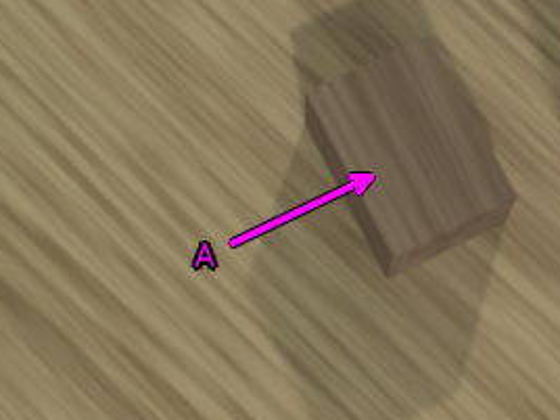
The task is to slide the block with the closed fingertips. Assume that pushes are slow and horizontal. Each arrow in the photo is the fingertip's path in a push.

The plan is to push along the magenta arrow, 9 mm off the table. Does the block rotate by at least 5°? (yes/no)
no
